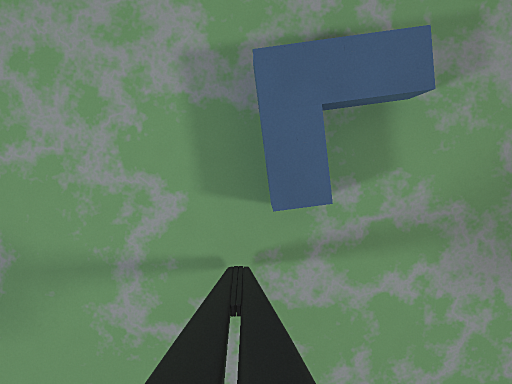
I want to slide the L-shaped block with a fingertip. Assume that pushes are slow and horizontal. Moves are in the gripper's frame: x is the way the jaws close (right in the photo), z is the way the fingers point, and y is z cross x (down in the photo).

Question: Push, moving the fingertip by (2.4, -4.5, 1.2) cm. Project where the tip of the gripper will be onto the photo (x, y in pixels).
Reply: (286, 174)

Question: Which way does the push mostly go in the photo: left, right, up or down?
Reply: up

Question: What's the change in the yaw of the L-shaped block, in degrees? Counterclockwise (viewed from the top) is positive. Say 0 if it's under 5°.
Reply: 0
